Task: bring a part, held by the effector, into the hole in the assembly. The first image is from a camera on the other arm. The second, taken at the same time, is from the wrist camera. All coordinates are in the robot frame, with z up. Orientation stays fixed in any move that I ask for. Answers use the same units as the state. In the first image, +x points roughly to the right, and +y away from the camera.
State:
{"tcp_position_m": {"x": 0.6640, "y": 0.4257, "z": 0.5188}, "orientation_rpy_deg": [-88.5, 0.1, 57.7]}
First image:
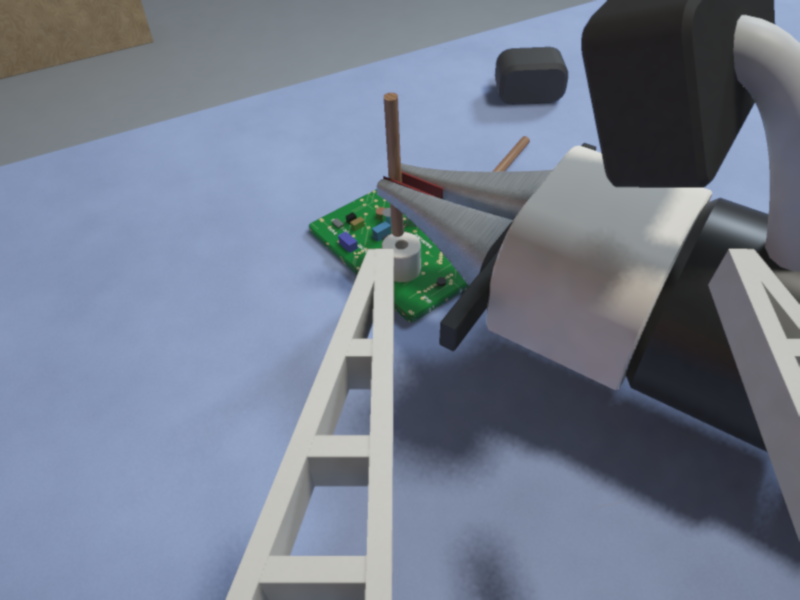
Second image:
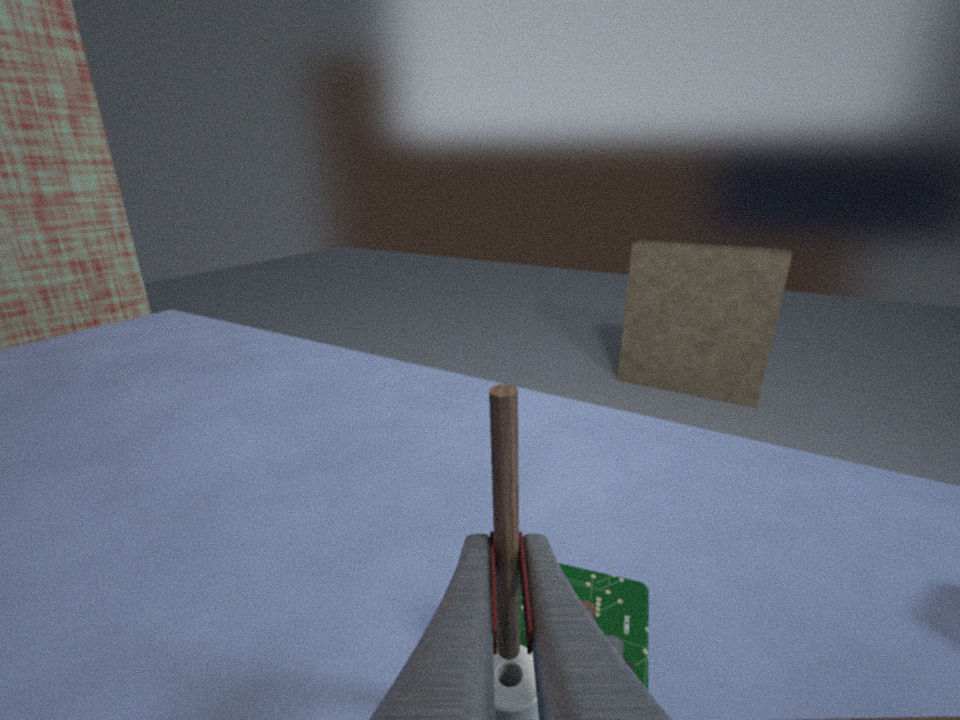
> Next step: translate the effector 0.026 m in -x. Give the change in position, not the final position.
{"x": -0.0260, "y": 0.0000, "z": 0.0000}
